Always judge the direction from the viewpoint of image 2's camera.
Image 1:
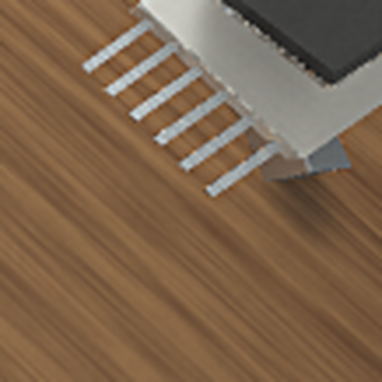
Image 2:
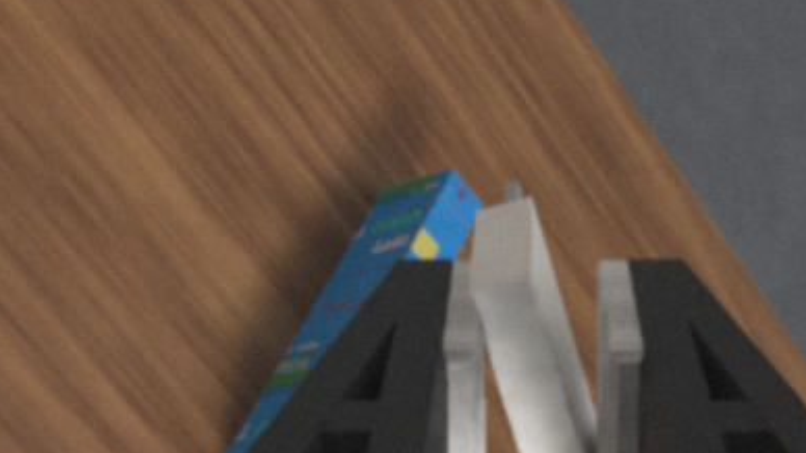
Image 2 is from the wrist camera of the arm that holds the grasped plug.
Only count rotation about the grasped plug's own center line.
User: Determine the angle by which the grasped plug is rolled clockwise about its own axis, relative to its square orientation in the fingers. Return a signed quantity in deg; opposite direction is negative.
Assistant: -16
